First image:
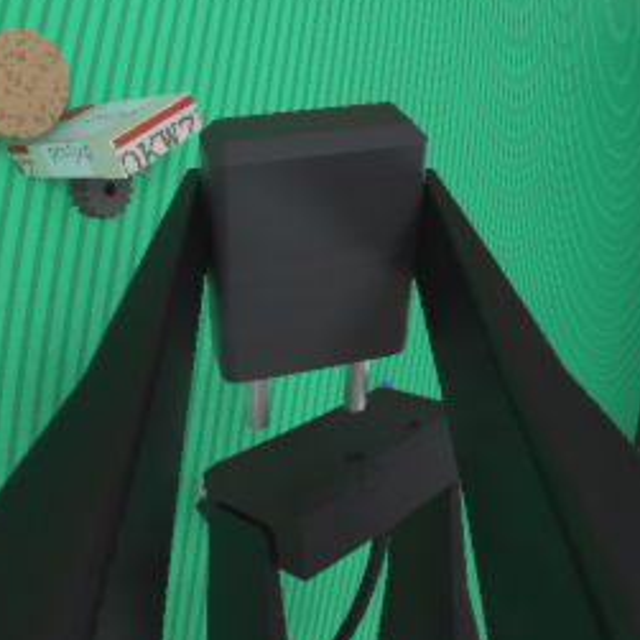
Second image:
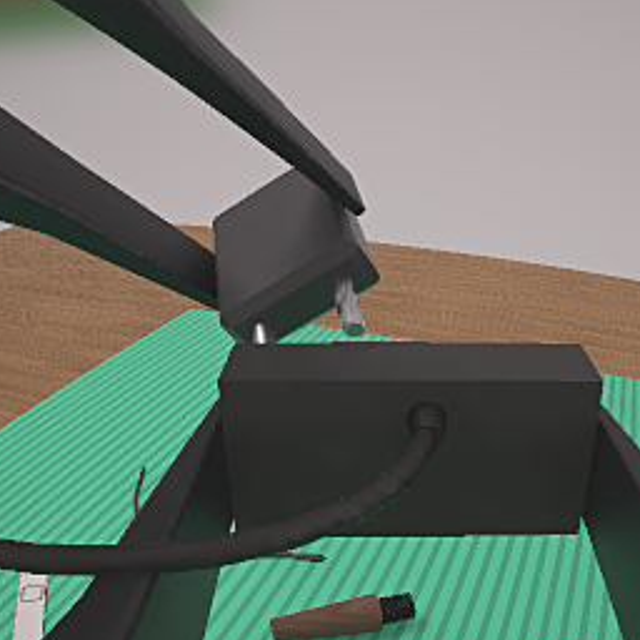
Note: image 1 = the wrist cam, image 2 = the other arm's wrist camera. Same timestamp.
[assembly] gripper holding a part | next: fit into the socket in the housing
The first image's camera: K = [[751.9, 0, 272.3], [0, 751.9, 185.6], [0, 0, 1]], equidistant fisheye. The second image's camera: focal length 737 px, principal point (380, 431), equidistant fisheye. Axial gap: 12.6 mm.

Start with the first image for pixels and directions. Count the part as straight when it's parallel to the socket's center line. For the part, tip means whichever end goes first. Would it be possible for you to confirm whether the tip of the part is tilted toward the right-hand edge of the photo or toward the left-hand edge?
It is tilted toward the left-hand edge.
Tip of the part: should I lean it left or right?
Right.
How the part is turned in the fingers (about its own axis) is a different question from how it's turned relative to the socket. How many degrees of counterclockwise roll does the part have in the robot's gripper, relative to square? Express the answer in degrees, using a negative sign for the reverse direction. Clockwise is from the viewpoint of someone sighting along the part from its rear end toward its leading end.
15
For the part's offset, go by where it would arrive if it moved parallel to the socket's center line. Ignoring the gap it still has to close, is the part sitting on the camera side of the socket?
Yes
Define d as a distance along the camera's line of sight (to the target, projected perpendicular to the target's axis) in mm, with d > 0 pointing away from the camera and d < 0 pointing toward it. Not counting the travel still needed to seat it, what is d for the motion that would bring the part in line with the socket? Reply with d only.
13
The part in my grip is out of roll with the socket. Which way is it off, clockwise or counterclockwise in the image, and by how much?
Clockwise, by 30°.
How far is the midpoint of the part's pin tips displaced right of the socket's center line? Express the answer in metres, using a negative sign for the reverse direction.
-0.015
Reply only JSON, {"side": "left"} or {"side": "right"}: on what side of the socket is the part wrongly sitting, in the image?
{"side": "left"}
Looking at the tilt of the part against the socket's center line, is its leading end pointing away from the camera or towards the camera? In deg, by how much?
Away, 21 deg
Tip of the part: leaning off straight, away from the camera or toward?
Away
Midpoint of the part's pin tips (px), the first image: (306, 414)
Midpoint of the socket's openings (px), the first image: (381, 439)
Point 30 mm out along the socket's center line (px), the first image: (377, 305)
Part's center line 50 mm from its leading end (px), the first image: (312, 181)
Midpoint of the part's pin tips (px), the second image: (311, 355)
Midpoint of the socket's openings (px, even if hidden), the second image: (421, 373)
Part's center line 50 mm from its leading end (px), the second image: (281, 220)
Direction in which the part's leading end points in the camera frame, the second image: [0.21, 0.72, -0.66]
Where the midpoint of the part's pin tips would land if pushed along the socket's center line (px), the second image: (305, 384)
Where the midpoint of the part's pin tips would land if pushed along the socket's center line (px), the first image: (309, 472)
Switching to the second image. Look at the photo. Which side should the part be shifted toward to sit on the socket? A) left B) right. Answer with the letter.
B
